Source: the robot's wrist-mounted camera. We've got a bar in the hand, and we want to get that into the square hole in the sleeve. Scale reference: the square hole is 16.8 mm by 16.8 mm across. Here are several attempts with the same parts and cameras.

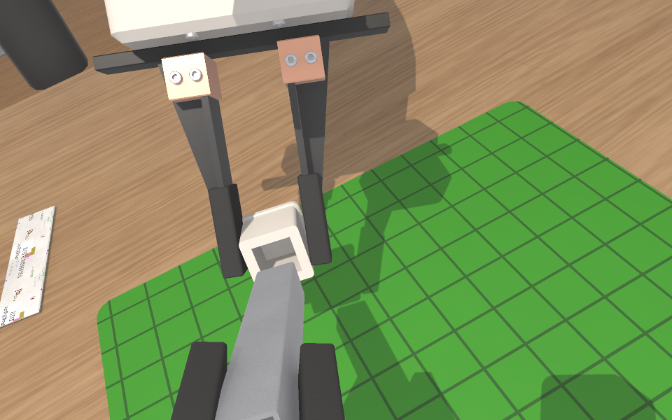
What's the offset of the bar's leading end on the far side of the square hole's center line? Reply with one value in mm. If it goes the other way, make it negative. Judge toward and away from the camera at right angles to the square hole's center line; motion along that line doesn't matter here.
-0.2

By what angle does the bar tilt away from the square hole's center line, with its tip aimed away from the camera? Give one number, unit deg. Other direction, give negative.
9

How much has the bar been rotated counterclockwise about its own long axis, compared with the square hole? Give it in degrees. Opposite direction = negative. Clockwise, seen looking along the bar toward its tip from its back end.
-1

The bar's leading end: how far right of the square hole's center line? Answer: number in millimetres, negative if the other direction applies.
1.7

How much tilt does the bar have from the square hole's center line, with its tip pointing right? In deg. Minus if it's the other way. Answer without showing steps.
3

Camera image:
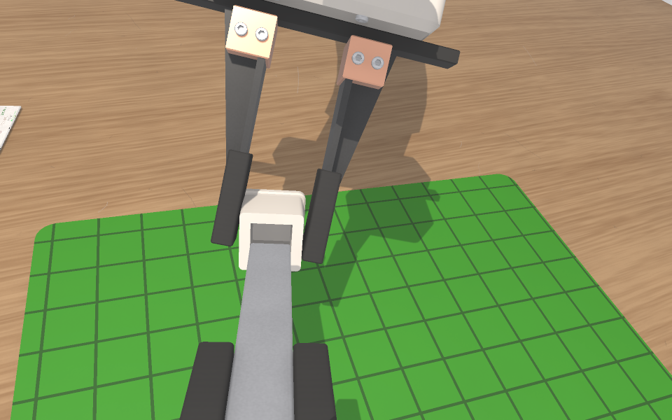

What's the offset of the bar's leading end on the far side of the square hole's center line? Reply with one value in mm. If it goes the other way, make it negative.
0.0

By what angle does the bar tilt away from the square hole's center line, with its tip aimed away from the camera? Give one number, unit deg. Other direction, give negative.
0

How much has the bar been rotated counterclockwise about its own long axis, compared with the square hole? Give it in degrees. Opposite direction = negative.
0

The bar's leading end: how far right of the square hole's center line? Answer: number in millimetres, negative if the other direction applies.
0.0

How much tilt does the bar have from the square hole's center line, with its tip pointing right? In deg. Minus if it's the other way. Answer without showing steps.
0

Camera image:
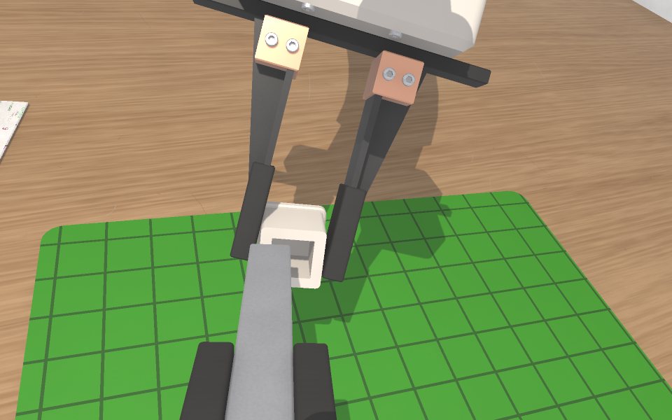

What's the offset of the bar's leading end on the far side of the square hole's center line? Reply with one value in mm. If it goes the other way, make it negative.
-2.8

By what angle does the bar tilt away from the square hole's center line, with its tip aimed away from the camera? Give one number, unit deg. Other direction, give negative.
0

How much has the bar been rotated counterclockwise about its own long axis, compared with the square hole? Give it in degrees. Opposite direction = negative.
2

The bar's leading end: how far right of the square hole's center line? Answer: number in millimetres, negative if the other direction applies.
-8.4

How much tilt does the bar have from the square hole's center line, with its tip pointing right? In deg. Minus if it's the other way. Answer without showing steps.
0

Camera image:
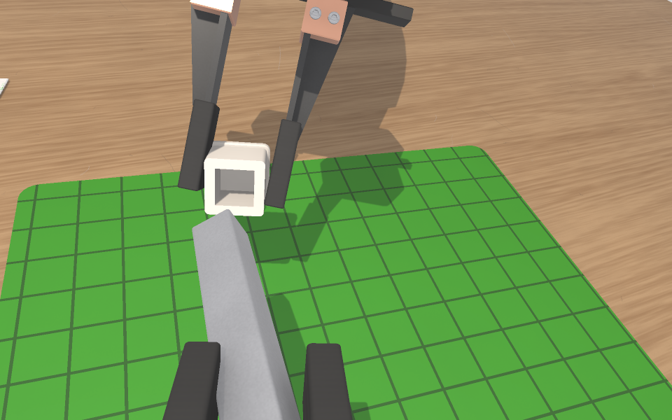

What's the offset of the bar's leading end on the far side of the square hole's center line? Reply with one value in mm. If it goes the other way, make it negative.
2.5

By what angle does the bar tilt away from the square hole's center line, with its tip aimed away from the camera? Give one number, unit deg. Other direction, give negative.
-8

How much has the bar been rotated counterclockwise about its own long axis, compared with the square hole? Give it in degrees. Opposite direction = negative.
30

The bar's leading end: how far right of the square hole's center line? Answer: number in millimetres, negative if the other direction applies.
-0.6

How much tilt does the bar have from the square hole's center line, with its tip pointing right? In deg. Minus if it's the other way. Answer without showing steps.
-16

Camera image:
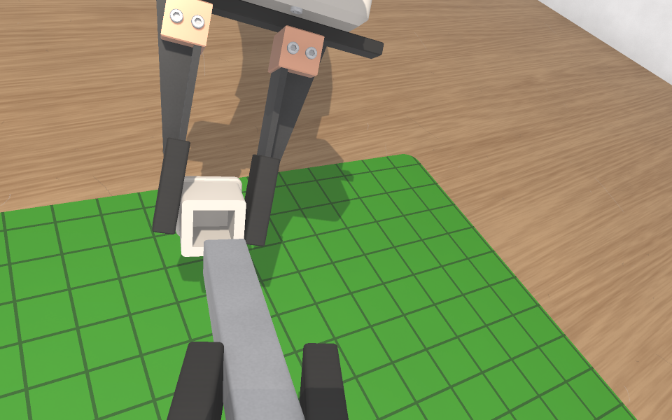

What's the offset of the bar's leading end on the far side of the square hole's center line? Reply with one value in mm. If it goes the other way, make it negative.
-0.9

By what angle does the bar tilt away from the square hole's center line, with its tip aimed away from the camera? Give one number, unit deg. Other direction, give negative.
0

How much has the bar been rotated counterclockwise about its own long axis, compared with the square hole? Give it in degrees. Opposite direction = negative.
1

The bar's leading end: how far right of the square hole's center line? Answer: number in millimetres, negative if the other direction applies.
1.5

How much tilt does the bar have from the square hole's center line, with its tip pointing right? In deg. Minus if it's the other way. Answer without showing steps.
0

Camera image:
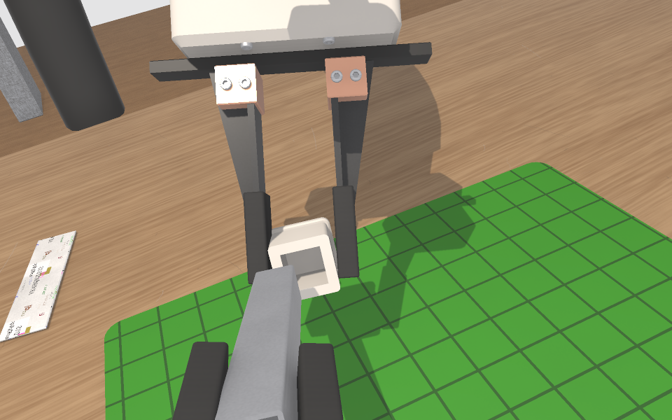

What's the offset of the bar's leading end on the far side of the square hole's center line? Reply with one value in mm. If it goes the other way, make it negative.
2.2

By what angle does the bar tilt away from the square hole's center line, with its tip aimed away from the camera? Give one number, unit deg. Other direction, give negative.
0

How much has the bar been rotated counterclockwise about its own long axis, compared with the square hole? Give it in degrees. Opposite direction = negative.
-1

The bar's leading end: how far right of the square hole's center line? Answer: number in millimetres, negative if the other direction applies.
-9.8

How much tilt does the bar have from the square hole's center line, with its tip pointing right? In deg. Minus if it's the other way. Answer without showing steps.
0
